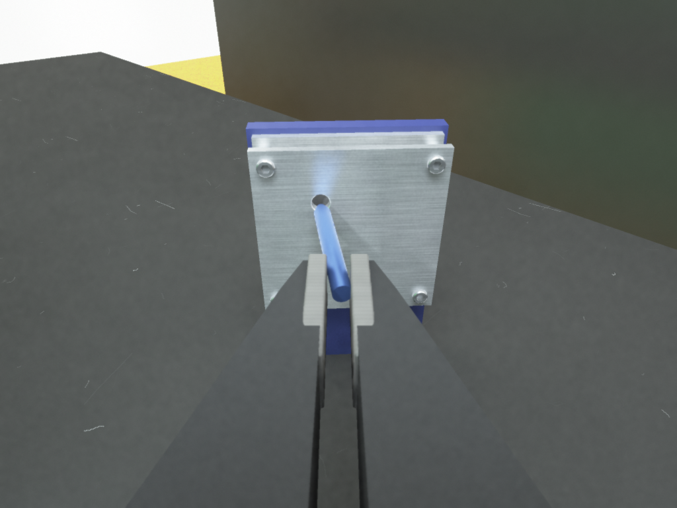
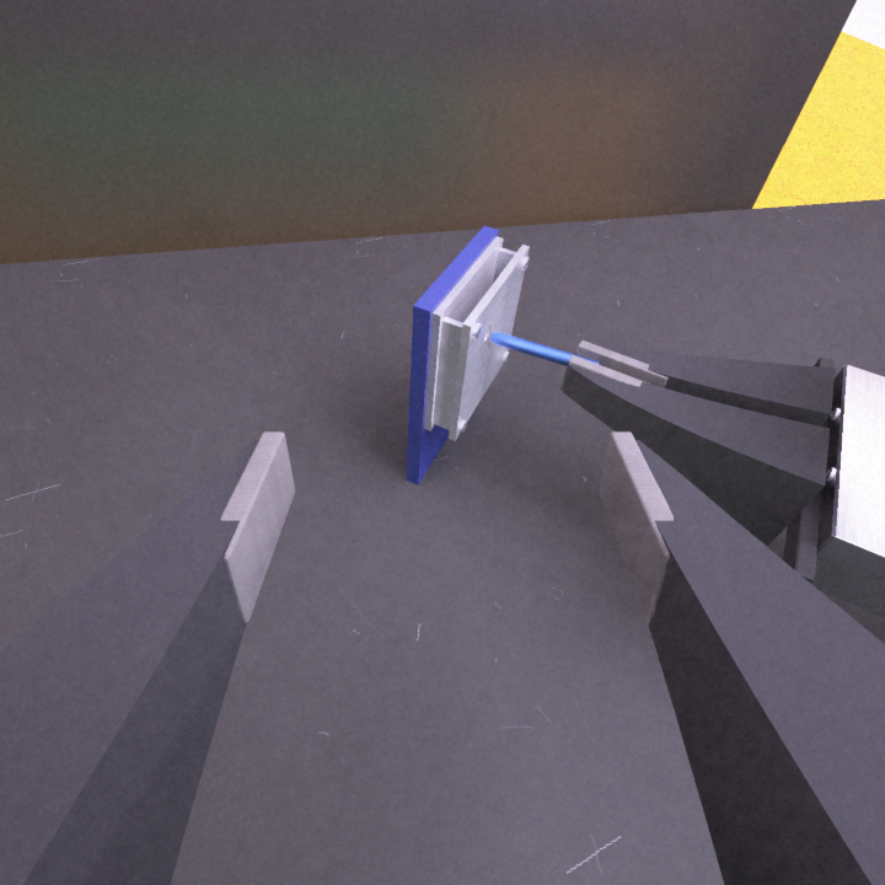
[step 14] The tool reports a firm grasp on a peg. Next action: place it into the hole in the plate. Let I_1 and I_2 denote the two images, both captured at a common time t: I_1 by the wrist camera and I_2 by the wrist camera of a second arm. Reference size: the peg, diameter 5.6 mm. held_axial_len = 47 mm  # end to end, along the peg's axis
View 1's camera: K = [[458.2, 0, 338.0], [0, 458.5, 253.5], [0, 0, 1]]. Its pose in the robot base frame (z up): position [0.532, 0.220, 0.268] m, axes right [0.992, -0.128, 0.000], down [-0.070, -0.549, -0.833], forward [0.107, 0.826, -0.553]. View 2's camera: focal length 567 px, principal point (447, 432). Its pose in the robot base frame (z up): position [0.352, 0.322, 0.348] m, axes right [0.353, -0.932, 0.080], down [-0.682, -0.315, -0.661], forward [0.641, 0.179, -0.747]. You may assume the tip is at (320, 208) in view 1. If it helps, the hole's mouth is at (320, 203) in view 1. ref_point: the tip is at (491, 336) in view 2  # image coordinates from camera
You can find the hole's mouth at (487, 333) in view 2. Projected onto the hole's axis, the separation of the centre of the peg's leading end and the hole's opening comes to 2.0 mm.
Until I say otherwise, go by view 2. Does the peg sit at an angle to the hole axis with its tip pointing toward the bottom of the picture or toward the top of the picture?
Down
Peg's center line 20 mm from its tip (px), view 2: (535, 349)
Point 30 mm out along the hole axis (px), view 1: (322, 250)
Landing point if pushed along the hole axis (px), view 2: (487, 334)

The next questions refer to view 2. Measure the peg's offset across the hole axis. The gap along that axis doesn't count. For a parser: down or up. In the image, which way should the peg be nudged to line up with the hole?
up
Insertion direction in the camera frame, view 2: [-0.90, -0.36, 0.23]

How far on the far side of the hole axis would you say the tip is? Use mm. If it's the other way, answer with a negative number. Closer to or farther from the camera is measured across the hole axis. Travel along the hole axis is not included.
1
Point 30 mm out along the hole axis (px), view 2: (553, 356)
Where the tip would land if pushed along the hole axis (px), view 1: (320, 205)
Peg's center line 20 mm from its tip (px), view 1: (328, 239)

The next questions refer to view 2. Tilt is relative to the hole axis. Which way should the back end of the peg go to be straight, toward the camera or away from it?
Toward the camera, by 5°.

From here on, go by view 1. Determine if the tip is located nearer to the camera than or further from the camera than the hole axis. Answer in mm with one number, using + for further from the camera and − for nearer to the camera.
1

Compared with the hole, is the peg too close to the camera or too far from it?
Too far
